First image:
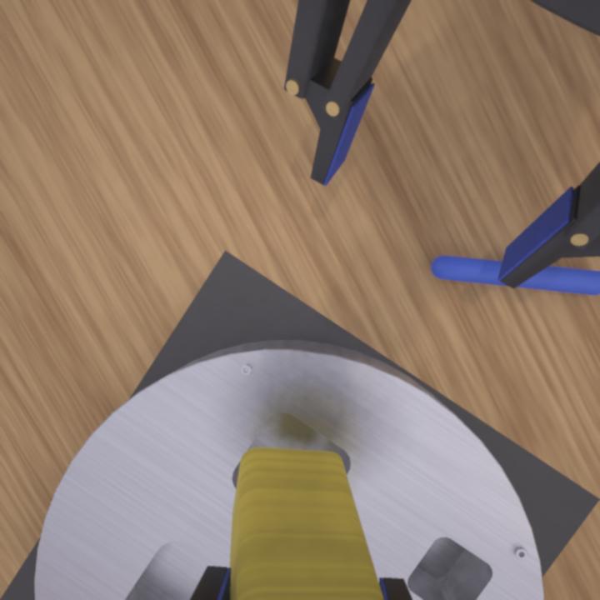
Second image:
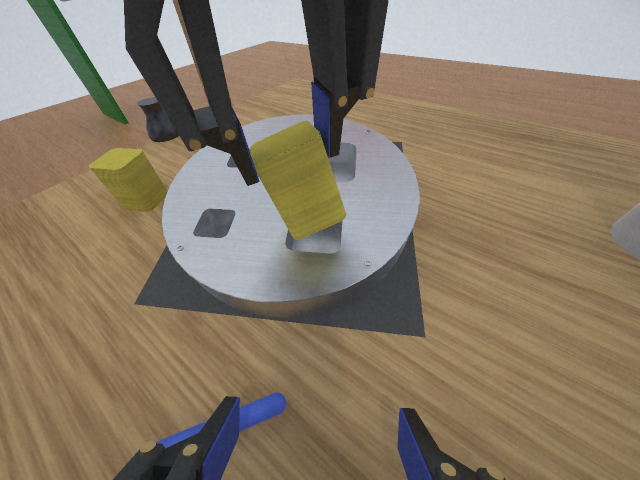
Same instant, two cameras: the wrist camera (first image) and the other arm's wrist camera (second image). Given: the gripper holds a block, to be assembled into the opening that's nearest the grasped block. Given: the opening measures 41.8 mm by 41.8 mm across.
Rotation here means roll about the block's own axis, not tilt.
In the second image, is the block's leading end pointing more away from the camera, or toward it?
Away

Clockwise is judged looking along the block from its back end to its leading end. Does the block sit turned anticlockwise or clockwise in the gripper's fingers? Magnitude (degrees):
Clockwise, 9°

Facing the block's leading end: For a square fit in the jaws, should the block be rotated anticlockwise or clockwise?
Clockwise

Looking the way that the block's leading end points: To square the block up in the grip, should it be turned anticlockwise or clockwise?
Anticlockwise
